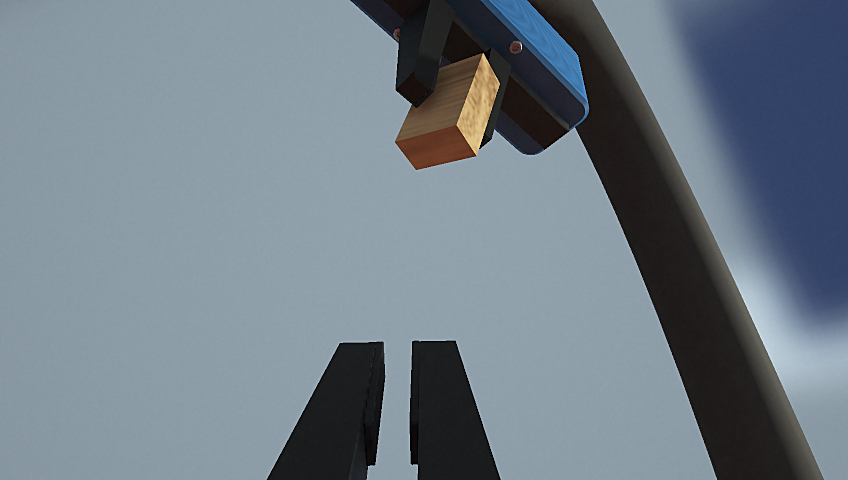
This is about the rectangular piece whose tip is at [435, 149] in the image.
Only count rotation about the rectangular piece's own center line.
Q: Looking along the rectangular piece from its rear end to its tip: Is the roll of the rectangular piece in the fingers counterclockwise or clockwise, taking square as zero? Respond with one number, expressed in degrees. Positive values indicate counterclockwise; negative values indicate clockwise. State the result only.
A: 19
